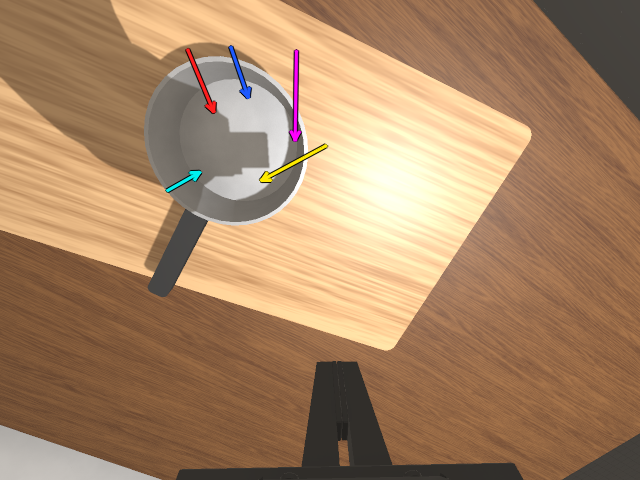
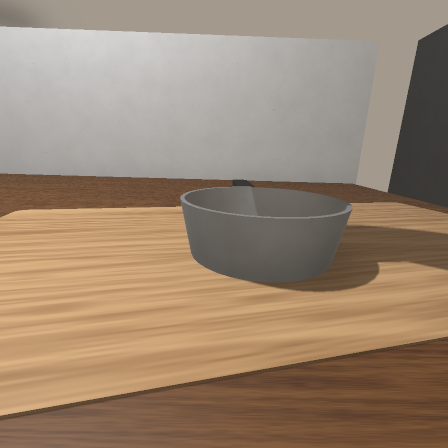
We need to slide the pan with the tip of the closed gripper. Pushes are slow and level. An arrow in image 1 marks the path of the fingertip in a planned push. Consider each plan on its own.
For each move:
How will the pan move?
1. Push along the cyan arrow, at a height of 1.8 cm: It slides along with almost no turn.
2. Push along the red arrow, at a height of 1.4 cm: It slides along with almost no turn.
